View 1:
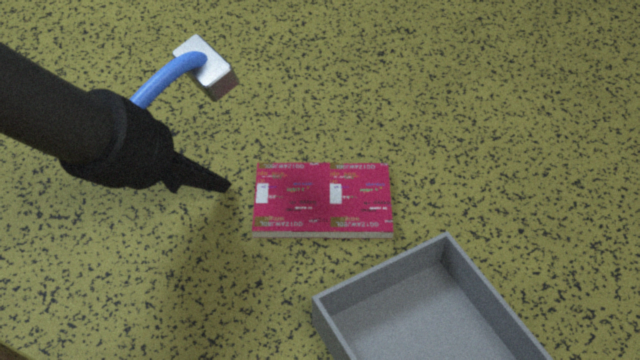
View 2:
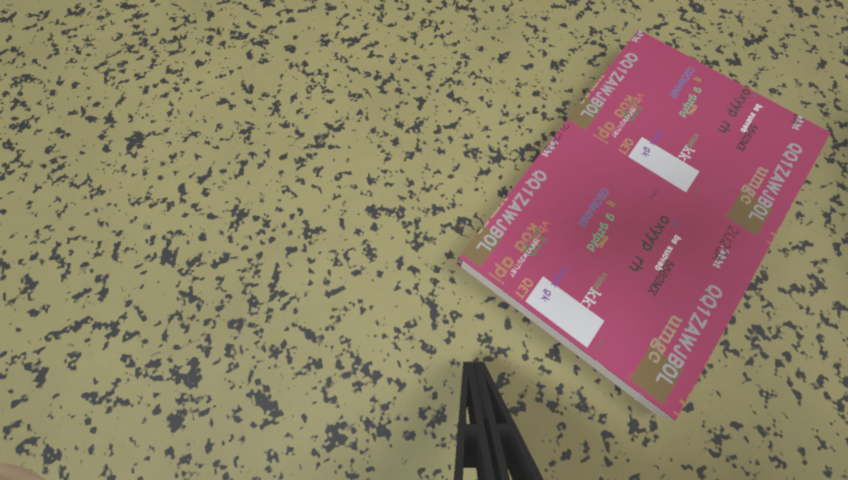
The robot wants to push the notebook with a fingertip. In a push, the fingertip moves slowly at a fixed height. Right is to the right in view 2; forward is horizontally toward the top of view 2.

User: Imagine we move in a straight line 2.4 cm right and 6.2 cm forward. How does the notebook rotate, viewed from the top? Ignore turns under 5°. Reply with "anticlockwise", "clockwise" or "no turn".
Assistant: clockwise

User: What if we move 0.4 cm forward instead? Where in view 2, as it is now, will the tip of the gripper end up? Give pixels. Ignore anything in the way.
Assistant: (472, 363)

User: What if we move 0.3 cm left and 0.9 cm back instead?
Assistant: (465, 405)
